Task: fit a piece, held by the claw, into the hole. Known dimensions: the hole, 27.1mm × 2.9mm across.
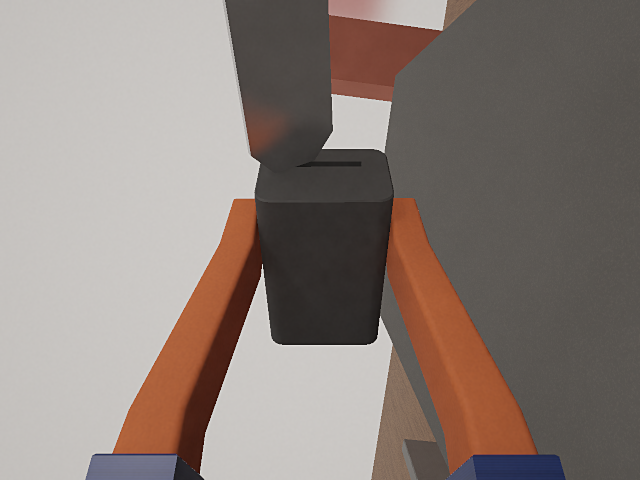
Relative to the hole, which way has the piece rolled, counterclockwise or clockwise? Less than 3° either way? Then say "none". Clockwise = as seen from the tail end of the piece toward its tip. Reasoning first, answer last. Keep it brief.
Across its tip, its midline runs from (274, 172) to (313, 159)
Matched to the hole, that would run from (272, 167) to (316, 165)
So it's rolled about 29° counterclockwise
Final answer: Counterclockwise

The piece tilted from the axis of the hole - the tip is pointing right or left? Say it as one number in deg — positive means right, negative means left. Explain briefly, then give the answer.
Tip at (294, 166)
30 mm back along its center line: (284, 63)
If it were straight, that would be at (289, 63)
The difference has a component of 5.2 px left
At about 3.93 px/mm, that's 5.2 / 3.93 = 1.3 mm
Its tail end leans asin(1.3 / 30) = 2° that way, so its tip points right
Final answer: 2

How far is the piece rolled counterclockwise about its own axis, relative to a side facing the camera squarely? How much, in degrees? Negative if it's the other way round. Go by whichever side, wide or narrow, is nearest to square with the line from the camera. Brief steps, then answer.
Across its tip, its midline runs from (274, 172) to (313, 159)
Square to the camera, that would run from (272, 168) to (316, 164)
So it's rolled about 24° counterclockwise
Final answer: 24

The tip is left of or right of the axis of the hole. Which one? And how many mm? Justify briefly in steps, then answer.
Tip at (294, 166), hole at (316, 164)
Gap along the axis ≈ 0.4 mm
Pushed straight in, it lands at (294, 167)
Its miss has a component of 22.2 px left
Scale that way ≈ 3.35 px/mm
Offset = 22.2 / 3.35 = 6.6 mm
Final answer: 6.6 mm left

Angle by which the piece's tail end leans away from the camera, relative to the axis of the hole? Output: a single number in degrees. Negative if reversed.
0

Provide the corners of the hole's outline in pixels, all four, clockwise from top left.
(271, 161), (361, 161), (361, 166), (271, 166)

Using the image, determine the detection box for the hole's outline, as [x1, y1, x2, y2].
[271, 161, 361, 166]

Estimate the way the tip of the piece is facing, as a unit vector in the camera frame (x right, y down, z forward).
[0.05, 0.76, 0.64]

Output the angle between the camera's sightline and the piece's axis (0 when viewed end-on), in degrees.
59

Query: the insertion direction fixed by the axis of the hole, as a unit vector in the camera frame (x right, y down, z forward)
[0.01, 0.77, 0.64]

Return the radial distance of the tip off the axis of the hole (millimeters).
6.8
